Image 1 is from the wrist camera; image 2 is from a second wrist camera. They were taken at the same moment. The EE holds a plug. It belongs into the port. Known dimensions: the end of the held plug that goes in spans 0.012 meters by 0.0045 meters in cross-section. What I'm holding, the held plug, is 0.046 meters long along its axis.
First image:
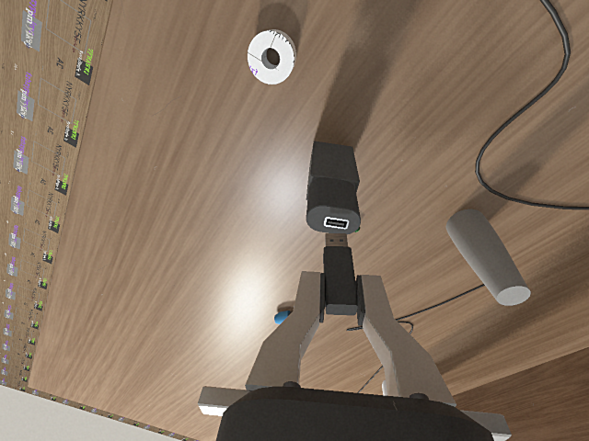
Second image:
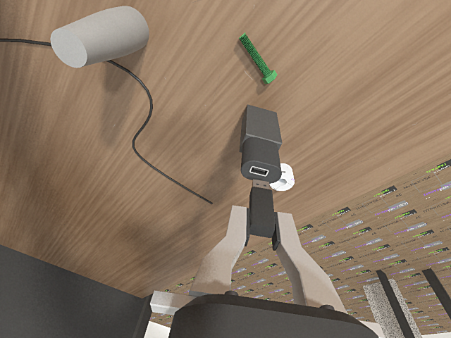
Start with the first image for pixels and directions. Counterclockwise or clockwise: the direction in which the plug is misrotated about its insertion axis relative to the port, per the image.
counterclockwise

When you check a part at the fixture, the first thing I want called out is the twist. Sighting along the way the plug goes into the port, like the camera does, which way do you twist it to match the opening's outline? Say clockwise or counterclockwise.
clockwise

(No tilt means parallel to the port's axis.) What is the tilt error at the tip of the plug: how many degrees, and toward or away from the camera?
6.8° toward the camera
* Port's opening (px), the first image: x=336, y=223
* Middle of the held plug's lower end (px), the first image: x=335, y=235
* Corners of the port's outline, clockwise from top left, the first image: x=326, y=218, x=347, y=221, x=345, y=227, x=325, y=224
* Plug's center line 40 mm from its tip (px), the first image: x=340, y=297
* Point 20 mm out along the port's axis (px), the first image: x=337, y=244
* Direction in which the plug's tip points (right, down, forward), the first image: [0.05, -0.68, 0.73]
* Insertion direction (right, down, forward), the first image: [0.09, -0.59, 0.80]
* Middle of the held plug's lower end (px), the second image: x=260, y=182
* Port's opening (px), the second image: x=259, y=171
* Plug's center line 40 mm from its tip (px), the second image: x=261, y=223
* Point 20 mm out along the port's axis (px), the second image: x=259, y=189
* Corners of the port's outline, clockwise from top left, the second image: x=252, y=166, x=267, y=170, x=265, y=175, x=250, y=171
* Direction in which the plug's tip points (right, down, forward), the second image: [0.12, -0.54, 0.83]
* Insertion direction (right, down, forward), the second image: [0.10, -0.64, 0.76]
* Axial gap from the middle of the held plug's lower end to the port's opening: 13 mm
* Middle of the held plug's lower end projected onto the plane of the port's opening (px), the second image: x=260, y=171
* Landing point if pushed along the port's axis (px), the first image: x=335, y=222

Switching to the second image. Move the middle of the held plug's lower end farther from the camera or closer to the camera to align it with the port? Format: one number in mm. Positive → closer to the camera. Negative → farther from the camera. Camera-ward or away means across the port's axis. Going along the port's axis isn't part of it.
1

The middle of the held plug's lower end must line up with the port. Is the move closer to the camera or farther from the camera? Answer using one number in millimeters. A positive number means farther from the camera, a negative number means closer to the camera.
-1
